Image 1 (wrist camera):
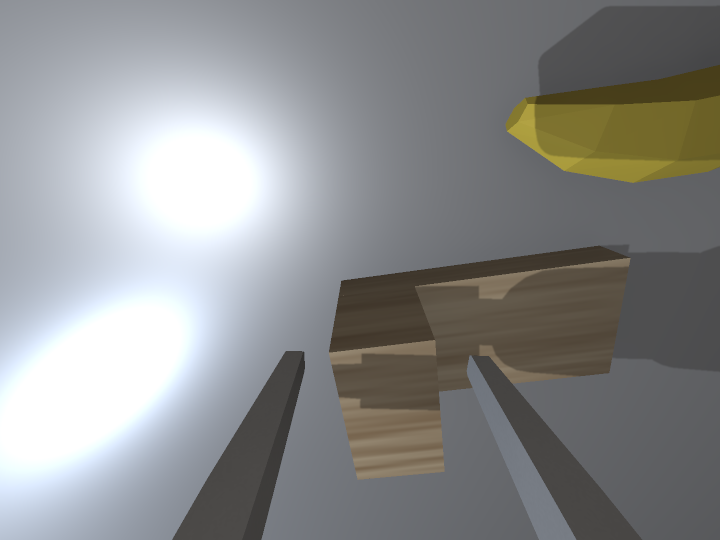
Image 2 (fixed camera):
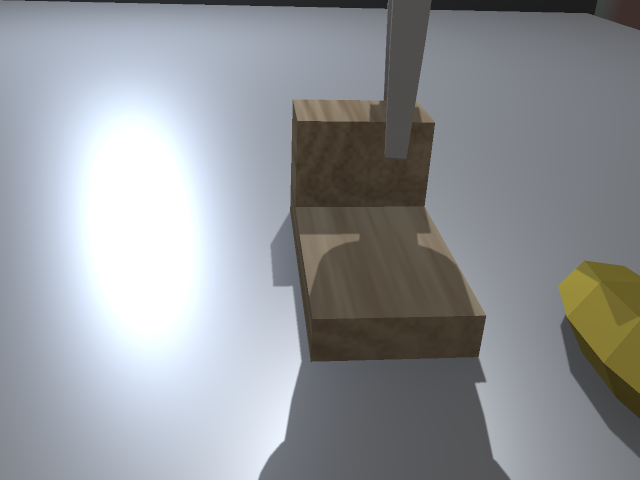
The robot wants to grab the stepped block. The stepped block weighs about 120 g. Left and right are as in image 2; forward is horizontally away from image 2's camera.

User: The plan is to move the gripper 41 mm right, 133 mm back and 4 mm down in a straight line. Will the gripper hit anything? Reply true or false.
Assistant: true
